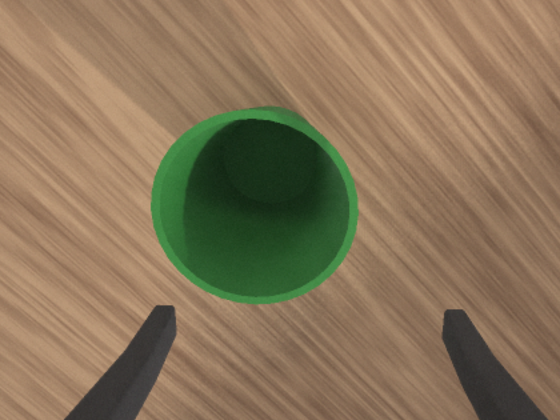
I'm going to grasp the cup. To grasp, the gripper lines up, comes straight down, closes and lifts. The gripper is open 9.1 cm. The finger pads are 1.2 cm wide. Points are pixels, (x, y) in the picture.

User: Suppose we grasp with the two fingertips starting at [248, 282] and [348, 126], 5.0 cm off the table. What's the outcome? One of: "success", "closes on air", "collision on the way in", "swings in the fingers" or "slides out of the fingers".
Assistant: success
